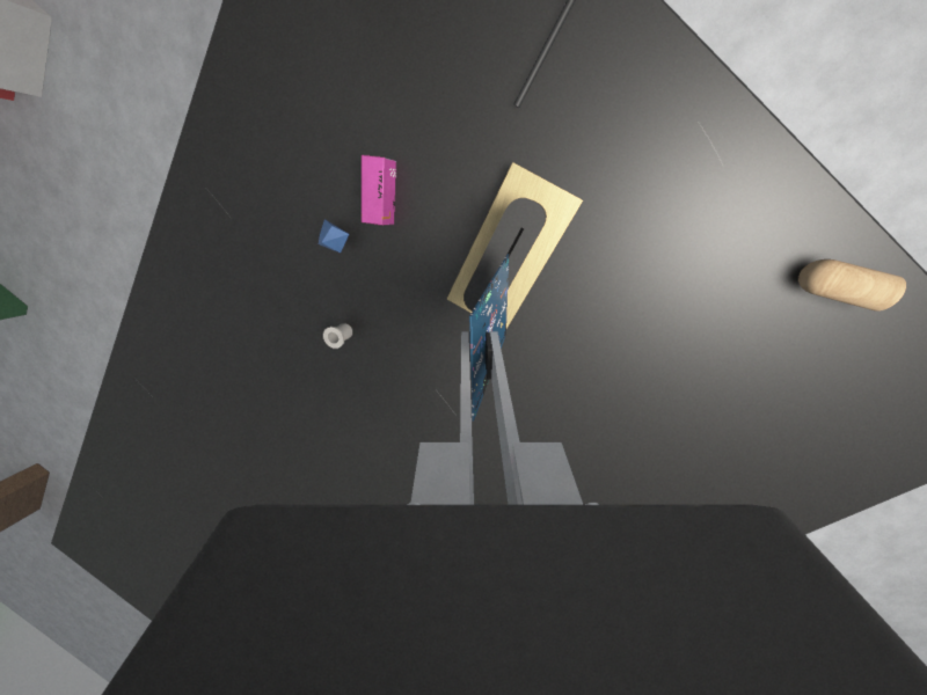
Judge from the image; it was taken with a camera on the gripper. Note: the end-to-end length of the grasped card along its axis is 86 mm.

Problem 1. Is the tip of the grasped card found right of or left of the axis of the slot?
right

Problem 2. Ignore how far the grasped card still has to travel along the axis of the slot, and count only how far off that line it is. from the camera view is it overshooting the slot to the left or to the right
to the right

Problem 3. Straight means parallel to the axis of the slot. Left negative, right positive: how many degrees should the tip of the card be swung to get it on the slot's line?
-2.4°

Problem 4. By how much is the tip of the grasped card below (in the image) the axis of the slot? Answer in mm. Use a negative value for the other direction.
15.3

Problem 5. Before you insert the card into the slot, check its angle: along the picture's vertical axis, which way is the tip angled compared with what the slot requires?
Up

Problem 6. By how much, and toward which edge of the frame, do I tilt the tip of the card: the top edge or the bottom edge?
9.5° toward the bottom edge

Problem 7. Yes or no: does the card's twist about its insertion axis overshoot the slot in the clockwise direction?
No
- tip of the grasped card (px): (506, 296)
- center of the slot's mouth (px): (501, 267)
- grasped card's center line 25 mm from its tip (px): (499, 313)
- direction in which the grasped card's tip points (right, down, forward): [0.27, -0.50, 0.82]
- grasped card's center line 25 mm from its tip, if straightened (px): (501, 306)
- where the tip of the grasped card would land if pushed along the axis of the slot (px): (509, 291)
